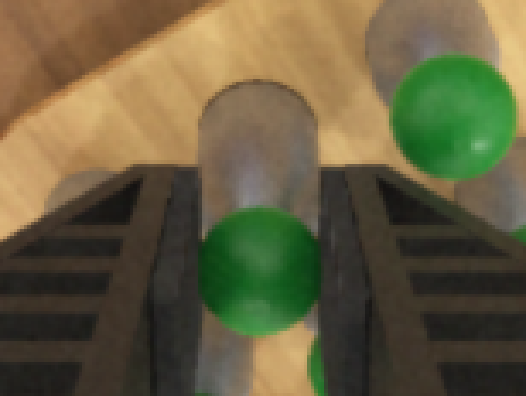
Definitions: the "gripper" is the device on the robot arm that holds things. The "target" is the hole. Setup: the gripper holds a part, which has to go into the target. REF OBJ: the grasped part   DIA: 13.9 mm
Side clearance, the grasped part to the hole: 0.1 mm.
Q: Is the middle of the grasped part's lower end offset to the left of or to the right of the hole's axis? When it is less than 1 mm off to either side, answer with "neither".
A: neither

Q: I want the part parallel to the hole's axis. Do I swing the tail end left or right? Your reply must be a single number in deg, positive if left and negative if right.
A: 0.3

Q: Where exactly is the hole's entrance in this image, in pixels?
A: (257, 134)

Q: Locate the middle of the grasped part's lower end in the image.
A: (257, 135)

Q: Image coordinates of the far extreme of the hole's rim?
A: (257, 186)

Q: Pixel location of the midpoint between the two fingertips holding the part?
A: (259, 241)

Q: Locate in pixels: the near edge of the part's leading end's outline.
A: (257, 85)

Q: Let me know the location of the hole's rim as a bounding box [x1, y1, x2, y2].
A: [197, 79, 317, 186]

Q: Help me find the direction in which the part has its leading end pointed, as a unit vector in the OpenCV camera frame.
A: [-0.01, -0.50, 0.86]

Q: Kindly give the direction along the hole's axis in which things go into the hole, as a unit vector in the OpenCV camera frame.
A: [0.00, -0.50, 0.86]

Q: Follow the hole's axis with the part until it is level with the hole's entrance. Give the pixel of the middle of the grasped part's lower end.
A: (257, 134)
